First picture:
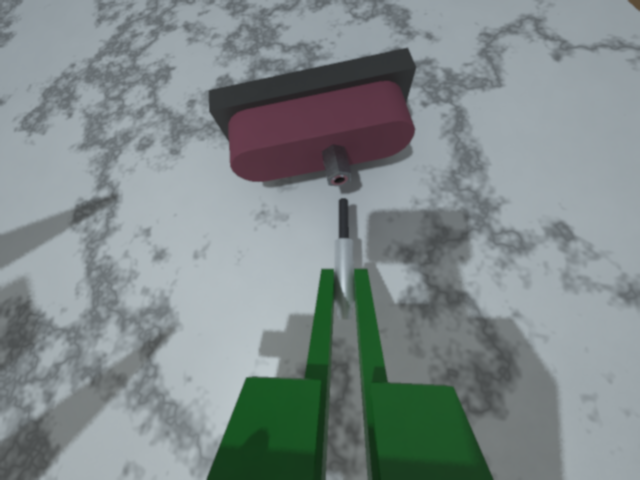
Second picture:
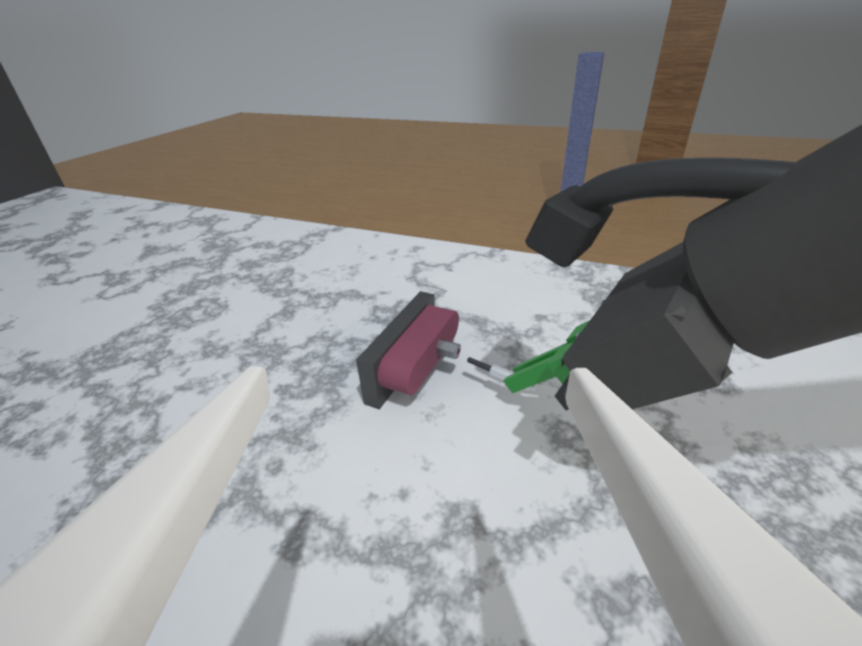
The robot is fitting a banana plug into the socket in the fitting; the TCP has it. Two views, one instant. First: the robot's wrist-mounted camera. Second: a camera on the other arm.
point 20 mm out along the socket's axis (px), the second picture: (487, 359)
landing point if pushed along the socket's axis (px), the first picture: (340, 185)
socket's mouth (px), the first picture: (339, 180)
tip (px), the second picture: (467, 359)
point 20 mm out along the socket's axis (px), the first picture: (349, 225)
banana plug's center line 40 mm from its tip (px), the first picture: (344, 299)
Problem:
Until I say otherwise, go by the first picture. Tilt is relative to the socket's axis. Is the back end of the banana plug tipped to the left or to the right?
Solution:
left
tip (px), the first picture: (343, 199)
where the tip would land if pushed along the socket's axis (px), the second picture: (458, 356)
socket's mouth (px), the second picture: (458, 351)
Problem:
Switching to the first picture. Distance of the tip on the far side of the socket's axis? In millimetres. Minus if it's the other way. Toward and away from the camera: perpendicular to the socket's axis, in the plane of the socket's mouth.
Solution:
4.3
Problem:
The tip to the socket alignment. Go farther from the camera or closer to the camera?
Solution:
closer
